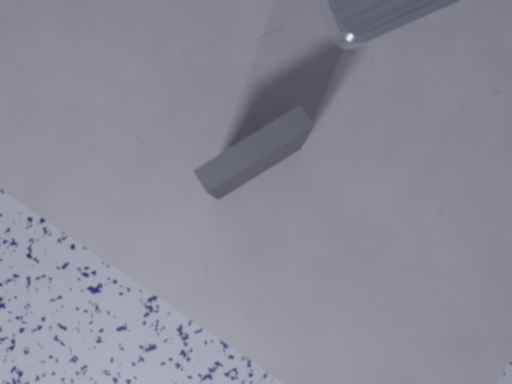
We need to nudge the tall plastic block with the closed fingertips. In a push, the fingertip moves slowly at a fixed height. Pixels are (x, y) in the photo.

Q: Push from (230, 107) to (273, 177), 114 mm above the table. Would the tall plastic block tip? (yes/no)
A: yes
